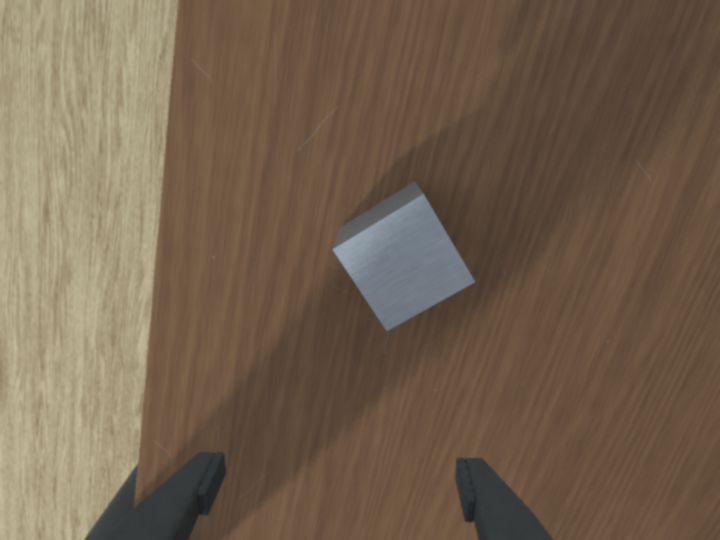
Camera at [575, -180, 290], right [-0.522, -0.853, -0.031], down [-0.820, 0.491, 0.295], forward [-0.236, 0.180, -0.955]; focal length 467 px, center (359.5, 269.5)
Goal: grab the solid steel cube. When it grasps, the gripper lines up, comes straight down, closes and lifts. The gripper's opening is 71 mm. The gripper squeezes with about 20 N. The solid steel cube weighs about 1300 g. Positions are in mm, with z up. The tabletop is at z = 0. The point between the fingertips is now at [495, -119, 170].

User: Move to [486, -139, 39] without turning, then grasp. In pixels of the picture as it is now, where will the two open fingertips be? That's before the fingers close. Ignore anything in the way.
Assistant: [332, 302] and [456, 304]

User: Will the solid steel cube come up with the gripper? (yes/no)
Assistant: no
